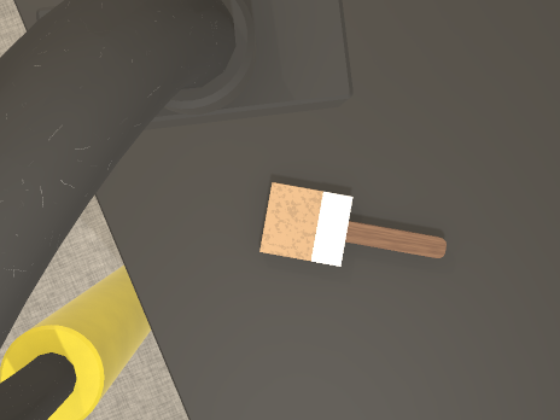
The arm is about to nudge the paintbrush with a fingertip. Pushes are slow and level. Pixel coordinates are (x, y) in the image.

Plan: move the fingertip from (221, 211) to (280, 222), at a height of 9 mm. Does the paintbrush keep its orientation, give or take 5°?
Yes.
